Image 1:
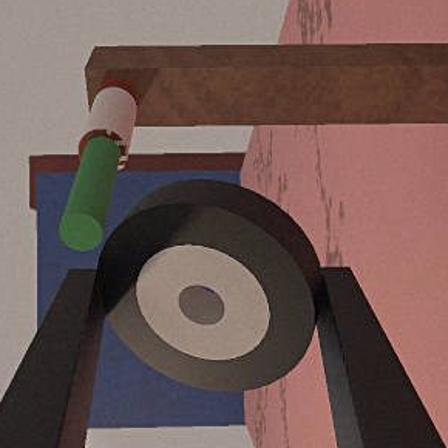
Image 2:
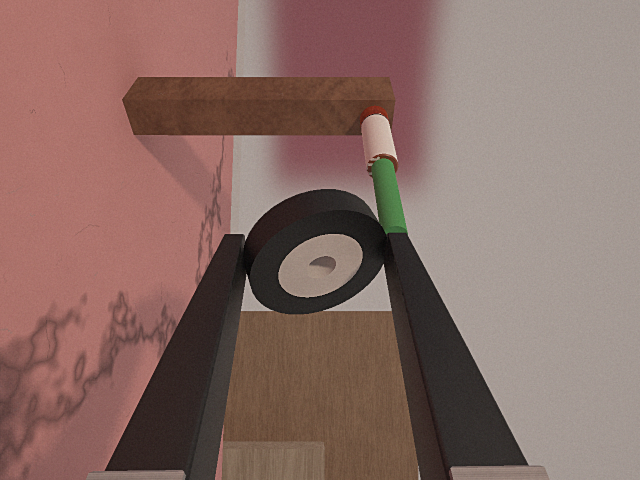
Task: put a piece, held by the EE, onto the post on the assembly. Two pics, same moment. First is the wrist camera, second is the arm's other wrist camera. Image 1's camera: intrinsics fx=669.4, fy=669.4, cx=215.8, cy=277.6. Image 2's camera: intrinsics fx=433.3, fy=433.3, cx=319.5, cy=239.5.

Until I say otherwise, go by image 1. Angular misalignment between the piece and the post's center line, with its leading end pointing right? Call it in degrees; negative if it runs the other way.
18.3
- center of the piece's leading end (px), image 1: [217, 275]
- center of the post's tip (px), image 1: [81, 232]
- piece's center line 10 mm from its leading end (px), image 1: [203, 301]
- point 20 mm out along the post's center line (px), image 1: [67, 282]
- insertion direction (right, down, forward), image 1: [-0.03, -0.56, 0.83]
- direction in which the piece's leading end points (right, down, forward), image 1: [0.29, -0.54, 0.79]
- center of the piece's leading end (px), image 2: [310, 244]
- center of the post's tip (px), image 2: [394, 235]
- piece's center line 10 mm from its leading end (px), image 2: [319, 264]
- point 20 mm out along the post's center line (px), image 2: [401, 276]
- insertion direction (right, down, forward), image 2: [0.00, -0.69, 0.72]
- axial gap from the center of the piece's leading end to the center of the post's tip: 10.1 mm
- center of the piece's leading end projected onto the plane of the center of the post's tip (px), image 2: [311, 224]
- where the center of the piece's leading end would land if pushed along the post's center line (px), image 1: [216, 251]
